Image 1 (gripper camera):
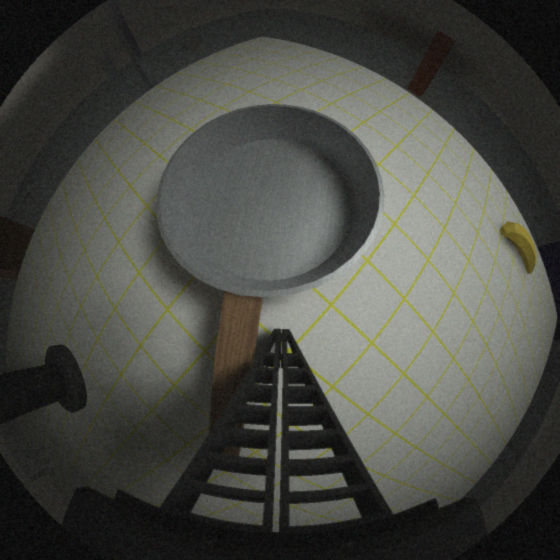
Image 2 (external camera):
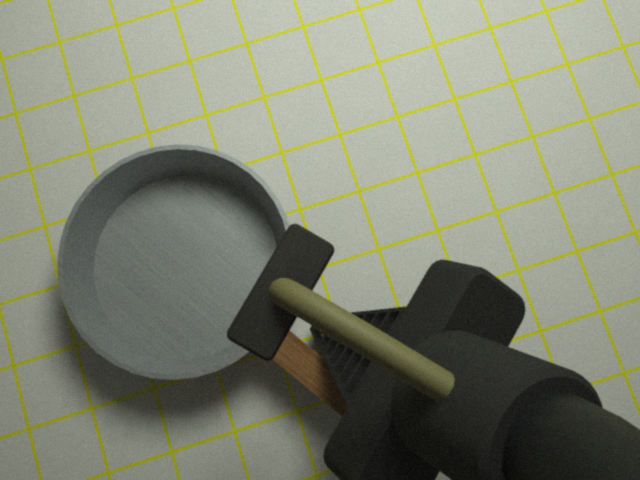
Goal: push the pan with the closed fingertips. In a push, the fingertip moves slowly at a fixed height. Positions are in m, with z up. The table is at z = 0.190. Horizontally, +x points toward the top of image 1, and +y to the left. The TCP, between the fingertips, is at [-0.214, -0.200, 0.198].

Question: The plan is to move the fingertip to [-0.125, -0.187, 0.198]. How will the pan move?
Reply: It slides along with almost no turn.

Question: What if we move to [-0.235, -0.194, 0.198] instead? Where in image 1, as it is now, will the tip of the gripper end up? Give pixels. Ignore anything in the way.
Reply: [272, 360]
